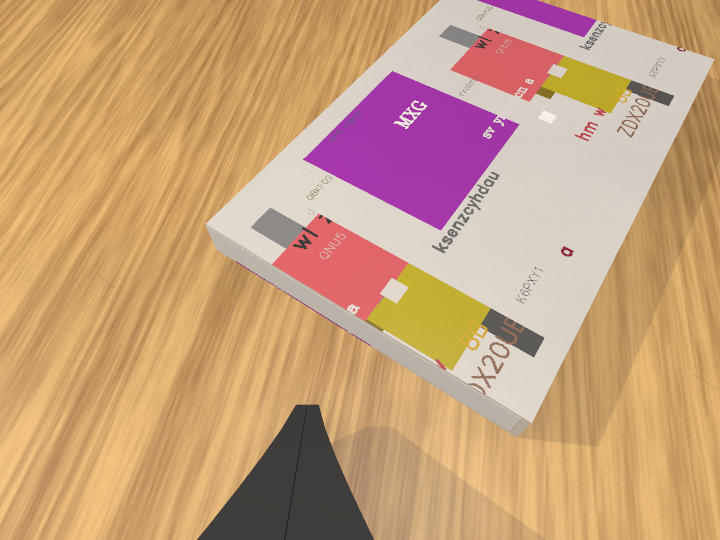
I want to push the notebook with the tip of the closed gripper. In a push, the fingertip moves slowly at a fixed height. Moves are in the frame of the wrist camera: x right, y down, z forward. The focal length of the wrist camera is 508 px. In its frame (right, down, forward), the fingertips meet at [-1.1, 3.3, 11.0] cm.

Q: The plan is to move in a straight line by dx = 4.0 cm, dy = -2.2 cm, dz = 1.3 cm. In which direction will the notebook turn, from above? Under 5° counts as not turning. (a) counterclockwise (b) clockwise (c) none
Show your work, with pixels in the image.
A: The push goes from [308, 421] to [478, 314].
In the image, it goes mostly right.
The center of mass is at [484, 147].
The push's line passes below the center of mass.
Pushing right, below the center of mass, turns it counterclockwise.
Answer: a

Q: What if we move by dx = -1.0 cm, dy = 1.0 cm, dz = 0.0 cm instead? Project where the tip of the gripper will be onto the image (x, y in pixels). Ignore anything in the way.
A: [261, 468]

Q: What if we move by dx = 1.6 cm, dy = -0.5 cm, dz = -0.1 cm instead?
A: [381, 401]

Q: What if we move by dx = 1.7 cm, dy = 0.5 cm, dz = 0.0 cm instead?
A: [387, 445]

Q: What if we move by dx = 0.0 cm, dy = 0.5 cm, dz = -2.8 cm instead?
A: [291, 505]

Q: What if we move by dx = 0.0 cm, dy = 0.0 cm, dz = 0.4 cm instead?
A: [310, 415]

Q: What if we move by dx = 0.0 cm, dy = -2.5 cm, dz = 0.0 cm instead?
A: [308, 305]
